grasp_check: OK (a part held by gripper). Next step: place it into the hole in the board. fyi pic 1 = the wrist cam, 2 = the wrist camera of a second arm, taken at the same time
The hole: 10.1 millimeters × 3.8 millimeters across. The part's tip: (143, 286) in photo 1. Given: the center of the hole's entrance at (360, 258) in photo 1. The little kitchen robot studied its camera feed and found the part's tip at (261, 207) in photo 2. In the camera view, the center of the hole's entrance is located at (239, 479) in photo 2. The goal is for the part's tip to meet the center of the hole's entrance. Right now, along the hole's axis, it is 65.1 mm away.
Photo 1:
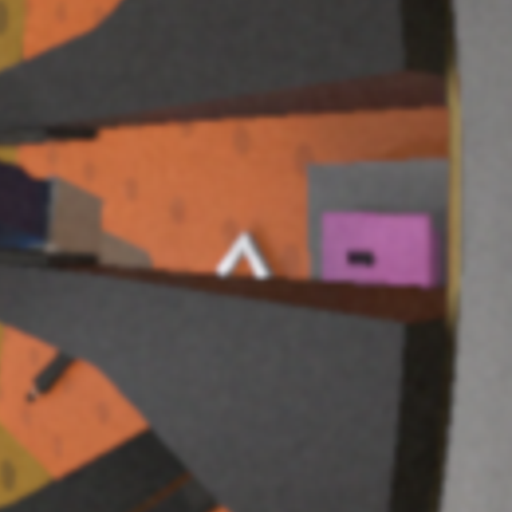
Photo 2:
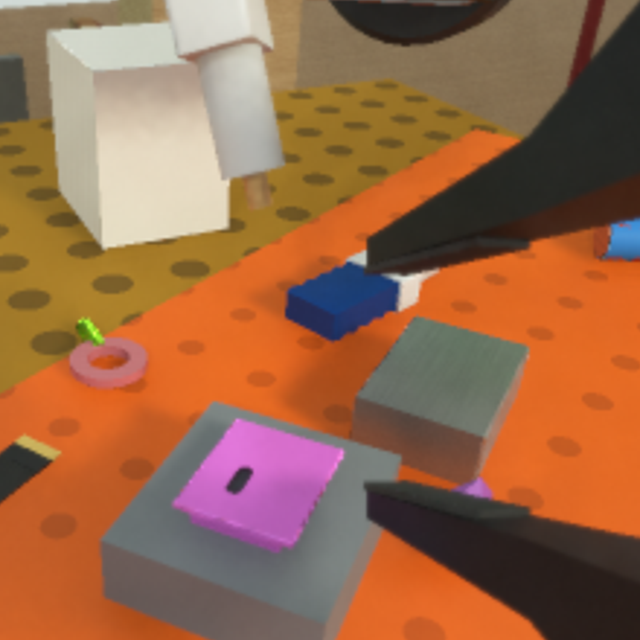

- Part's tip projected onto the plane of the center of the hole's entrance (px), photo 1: (365, 261)
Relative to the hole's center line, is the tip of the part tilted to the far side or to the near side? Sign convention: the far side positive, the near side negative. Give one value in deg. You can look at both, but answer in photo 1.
16
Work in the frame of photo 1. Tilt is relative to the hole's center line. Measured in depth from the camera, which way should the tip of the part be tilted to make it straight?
Toward the camera
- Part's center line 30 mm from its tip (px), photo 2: (225, 38)
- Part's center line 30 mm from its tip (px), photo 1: (38, 239)
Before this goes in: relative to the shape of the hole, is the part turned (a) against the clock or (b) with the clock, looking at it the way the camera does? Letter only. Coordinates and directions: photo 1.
a
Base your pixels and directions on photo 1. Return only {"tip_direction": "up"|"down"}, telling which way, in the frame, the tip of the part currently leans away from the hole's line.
{"tip_direction": "down"}
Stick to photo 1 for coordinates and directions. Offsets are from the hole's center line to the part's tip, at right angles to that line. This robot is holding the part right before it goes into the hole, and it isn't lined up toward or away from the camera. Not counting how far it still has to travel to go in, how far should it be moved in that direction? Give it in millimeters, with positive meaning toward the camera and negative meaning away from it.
-1.6 mm
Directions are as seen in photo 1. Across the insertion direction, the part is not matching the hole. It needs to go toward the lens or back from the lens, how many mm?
Back from the lens, 1.6 mm.
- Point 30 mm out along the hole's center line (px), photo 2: (245, 369)
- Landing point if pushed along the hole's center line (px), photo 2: (245, 476)
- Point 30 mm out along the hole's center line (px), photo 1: (268, 268)
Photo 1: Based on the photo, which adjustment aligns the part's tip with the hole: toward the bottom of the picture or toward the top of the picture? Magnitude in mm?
Up, 0.9 mm
